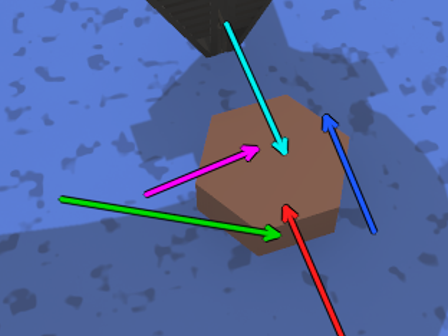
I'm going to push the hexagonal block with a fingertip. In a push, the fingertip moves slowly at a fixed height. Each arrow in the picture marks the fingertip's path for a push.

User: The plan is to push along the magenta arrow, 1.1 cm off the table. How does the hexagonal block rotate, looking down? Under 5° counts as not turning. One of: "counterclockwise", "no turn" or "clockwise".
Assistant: clockwise
